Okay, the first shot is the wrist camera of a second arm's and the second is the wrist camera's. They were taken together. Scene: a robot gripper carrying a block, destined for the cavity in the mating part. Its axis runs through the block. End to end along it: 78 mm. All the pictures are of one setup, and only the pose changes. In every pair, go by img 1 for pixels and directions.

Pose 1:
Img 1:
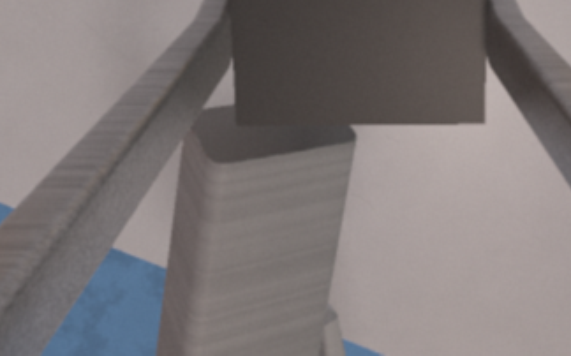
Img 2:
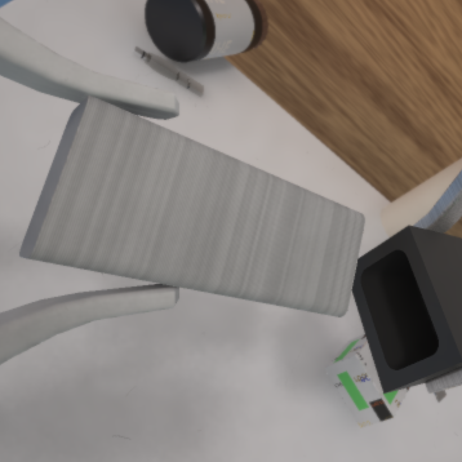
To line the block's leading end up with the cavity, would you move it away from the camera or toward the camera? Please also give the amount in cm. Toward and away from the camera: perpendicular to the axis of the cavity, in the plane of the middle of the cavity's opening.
0.82 cm toward

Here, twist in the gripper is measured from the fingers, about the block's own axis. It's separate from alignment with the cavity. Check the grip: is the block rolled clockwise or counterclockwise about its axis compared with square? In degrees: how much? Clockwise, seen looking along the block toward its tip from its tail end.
1° counterclockwise

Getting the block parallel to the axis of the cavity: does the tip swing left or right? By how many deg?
10° left

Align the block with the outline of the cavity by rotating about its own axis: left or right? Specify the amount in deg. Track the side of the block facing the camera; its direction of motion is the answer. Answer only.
30° left
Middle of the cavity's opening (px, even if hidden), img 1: (360, 81)
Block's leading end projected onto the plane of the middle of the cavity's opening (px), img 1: (269, 65)
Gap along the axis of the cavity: 1.39 cm

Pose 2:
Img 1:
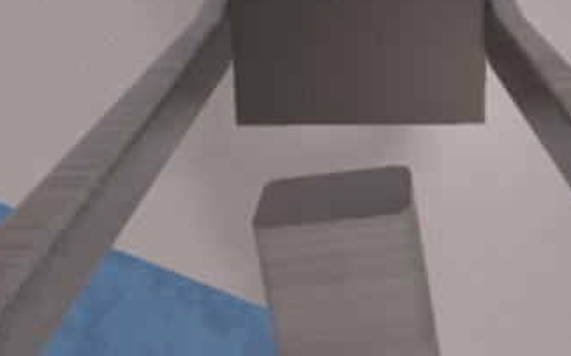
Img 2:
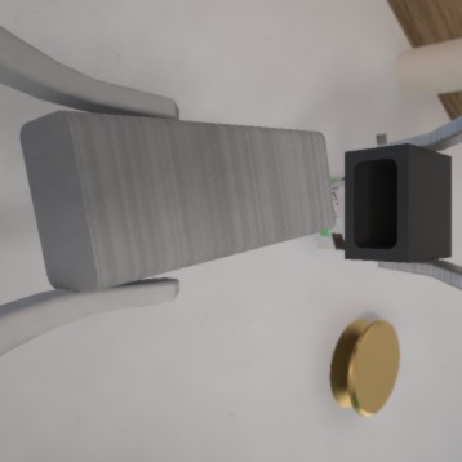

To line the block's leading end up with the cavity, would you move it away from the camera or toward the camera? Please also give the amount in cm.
0.71 cm toward

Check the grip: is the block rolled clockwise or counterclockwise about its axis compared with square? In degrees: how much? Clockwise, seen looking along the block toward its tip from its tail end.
3° counterclockwise

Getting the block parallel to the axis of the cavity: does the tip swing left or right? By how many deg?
8° right

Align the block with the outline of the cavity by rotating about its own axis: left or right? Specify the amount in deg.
3° right
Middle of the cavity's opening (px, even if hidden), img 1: (360, 81)
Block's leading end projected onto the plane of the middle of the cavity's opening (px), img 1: (330, 64)
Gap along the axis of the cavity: 3.08 cm
